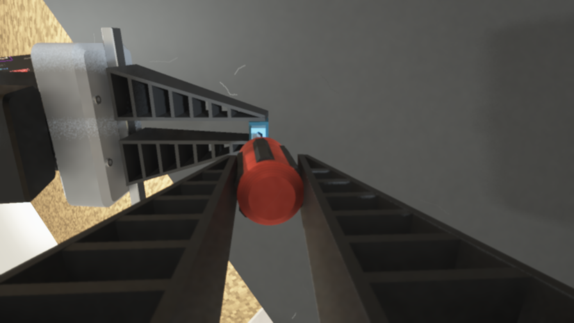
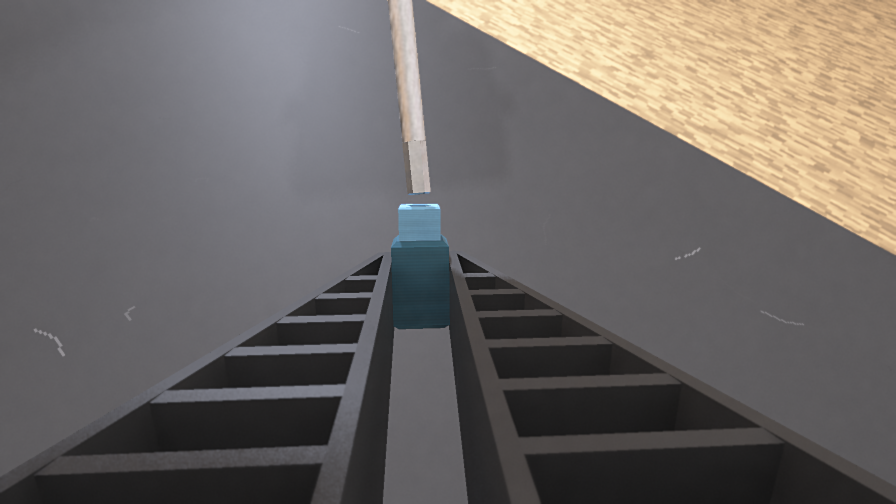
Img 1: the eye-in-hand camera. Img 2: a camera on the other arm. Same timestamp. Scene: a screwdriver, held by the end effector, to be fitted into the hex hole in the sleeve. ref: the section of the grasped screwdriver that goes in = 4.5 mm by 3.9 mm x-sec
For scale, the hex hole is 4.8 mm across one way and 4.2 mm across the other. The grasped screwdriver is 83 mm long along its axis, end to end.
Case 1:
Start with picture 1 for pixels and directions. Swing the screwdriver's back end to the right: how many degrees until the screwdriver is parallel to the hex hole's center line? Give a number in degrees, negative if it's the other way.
-4
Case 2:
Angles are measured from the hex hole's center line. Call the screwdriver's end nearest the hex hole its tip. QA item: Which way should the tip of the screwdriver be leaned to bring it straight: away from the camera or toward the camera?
The tip should be leaned 5° toward the camera.
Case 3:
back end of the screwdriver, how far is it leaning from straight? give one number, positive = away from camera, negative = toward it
-5°
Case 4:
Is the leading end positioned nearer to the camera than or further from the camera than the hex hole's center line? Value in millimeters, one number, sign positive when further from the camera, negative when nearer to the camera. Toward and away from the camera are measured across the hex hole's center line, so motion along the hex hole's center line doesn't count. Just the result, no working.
0.2
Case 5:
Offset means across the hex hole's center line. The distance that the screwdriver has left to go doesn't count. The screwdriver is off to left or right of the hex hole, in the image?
Left
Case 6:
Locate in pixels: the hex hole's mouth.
(258, 136)
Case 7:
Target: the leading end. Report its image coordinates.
(256, 137)
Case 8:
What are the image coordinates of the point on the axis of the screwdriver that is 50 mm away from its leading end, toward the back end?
(263, 164)
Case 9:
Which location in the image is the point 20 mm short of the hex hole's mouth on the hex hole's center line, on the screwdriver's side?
(257, 147)
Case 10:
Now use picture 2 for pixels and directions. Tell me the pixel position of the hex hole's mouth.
(419, 205)
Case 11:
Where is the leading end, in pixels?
(419, 194)
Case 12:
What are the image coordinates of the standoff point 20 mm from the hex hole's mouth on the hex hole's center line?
(416, 100)
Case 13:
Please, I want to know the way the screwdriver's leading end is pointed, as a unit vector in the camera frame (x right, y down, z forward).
[0.09, 0.99, 0.11]
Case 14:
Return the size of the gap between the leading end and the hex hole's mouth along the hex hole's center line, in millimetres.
2.3 mm
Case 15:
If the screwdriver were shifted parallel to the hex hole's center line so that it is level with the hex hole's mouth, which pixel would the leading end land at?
(419, 205)
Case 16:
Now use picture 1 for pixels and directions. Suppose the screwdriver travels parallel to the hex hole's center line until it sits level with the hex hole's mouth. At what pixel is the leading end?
(256, 136)
